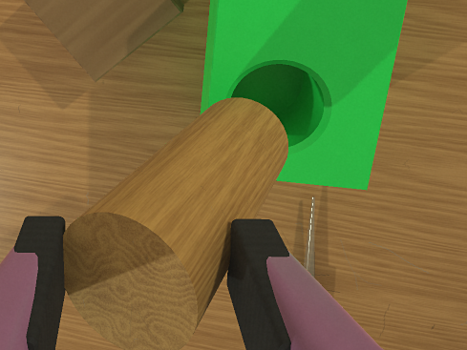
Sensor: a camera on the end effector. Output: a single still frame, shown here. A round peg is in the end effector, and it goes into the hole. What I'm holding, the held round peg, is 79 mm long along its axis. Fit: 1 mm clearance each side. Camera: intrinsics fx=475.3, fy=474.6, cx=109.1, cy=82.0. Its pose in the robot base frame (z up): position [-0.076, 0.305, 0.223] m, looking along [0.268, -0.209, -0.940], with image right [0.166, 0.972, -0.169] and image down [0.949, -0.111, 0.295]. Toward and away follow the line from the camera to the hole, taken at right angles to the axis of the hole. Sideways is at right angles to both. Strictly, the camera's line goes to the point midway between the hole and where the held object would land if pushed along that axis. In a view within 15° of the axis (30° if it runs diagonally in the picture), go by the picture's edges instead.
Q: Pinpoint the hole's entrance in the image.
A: [276, 109]
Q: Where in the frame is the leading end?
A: [240, 141]
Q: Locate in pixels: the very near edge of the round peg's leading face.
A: [228, 98]
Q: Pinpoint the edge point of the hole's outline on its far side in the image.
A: [289, 149]
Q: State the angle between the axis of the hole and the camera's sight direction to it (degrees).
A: 22°
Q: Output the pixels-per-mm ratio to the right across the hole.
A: 3.0
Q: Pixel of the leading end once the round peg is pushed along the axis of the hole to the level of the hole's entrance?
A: [236, 123]
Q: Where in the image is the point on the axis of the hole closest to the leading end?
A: [285, 126]
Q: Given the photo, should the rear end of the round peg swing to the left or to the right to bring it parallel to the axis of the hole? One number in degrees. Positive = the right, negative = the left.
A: 19
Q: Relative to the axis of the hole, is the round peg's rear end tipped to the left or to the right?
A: Left
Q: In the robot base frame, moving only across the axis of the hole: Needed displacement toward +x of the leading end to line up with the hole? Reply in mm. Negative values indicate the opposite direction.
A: -3.9
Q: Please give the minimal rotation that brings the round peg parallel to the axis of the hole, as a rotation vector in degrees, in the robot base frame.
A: [-20, 5, 0]
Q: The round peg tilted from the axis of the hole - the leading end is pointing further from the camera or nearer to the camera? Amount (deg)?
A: Further, 9°
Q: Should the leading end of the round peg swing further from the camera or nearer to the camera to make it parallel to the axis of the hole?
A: Nearer
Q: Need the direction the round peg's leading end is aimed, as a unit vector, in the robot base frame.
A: [0.08, 0.35, -0.93]
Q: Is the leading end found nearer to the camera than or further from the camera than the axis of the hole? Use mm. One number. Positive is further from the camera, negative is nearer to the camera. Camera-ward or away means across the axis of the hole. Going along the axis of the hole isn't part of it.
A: 0.8
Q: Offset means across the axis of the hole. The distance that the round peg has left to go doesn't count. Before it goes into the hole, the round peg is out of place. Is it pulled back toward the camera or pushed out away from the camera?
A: Pushed out
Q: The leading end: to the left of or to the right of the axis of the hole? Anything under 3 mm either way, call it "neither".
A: Left
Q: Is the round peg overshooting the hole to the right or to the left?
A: left
